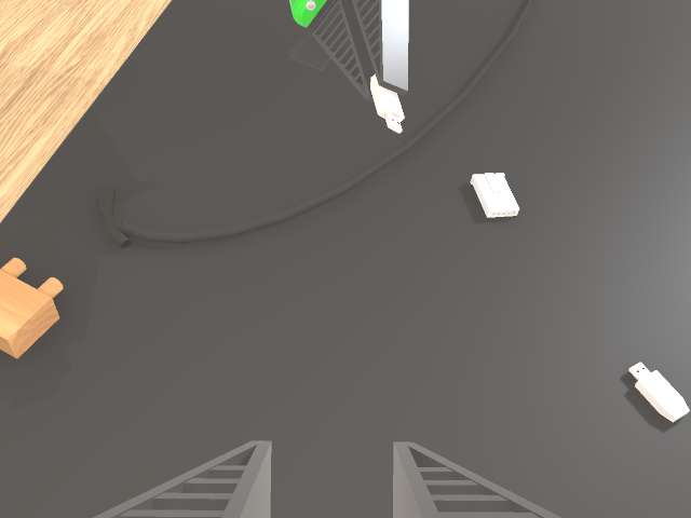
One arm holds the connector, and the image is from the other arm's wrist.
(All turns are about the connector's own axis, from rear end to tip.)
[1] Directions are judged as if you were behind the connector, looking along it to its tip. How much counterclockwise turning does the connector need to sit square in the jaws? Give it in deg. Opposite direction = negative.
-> -8

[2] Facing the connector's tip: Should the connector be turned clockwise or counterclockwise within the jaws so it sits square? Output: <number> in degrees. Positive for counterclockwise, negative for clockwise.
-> 8
